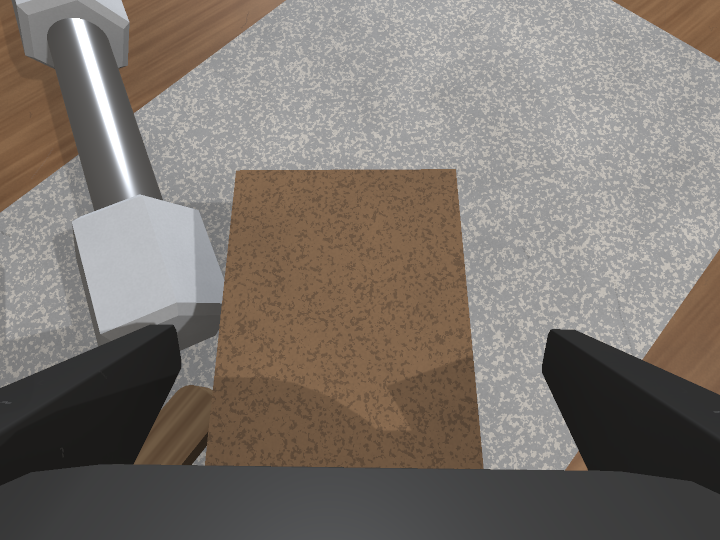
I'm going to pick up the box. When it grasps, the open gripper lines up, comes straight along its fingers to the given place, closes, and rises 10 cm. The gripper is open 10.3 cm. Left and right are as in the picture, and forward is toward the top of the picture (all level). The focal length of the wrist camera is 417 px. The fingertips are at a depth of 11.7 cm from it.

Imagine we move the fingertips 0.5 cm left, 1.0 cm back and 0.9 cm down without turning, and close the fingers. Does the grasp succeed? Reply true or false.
true
